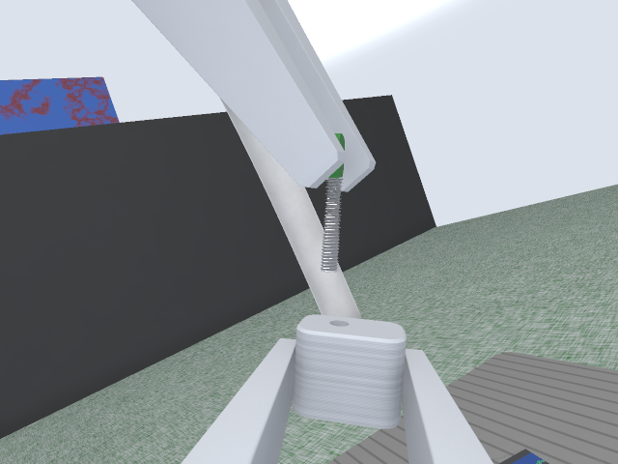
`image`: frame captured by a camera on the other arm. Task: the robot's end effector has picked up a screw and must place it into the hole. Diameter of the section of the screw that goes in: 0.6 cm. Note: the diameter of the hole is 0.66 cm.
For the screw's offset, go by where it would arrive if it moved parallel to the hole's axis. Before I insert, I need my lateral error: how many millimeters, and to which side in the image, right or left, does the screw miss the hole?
5 mm, left
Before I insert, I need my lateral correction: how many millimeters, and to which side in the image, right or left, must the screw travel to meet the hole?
5 mm, right
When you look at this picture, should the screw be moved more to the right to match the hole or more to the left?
right
